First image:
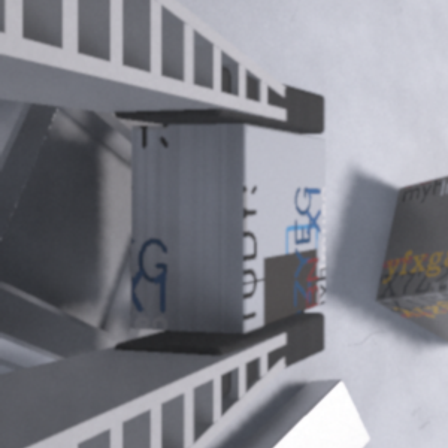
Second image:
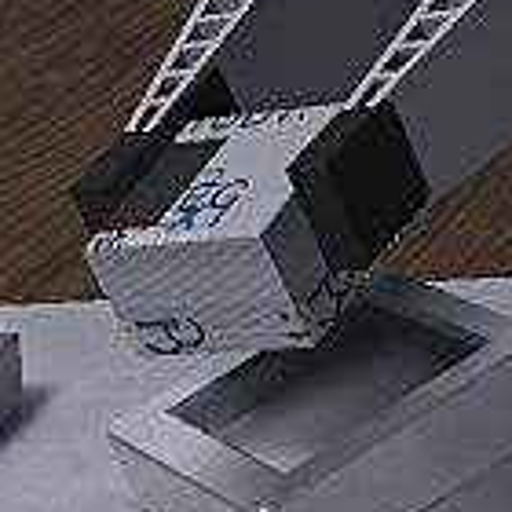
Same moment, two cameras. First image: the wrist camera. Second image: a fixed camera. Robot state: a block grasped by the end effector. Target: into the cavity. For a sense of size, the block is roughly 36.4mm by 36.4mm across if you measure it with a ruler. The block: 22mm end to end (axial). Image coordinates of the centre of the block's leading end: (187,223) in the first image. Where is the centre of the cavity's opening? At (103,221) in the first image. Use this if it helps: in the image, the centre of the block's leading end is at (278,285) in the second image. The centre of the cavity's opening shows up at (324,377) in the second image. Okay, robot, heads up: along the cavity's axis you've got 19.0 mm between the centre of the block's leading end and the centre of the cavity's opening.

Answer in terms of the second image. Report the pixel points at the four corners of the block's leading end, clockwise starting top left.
(244,227), (420,212), (315,348), (138,358)
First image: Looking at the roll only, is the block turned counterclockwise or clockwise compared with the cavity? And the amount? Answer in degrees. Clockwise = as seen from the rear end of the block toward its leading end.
28 degrees counterclockwise
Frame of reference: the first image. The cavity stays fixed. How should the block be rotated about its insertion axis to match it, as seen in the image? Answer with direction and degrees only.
clockwise 28 degrees
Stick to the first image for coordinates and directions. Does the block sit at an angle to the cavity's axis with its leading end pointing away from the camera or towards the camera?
Towards
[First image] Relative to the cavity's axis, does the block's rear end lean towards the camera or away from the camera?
Away
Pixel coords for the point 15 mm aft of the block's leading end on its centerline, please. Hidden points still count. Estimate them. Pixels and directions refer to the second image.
(241,211)
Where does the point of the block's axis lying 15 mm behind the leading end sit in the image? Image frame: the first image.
(255,224)
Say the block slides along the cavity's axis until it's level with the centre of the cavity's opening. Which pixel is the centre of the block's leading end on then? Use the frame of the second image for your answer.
(319,381)
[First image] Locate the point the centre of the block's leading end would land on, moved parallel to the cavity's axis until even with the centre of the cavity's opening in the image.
(107,222)
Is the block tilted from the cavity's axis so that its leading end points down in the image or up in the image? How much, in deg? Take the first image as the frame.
0 degrees
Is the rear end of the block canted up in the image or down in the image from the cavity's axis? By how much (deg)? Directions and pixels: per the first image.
0 degrees
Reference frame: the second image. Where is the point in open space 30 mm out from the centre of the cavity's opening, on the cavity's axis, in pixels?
(258,225)
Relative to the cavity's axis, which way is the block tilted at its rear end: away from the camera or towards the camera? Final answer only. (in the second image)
Towards
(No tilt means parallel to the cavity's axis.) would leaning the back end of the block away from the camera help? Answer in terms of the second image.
yes
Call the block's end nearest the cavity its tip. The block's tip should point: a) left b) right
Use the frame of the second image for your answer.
a
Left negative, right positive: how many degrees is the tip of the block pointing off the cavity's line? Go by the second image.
3°
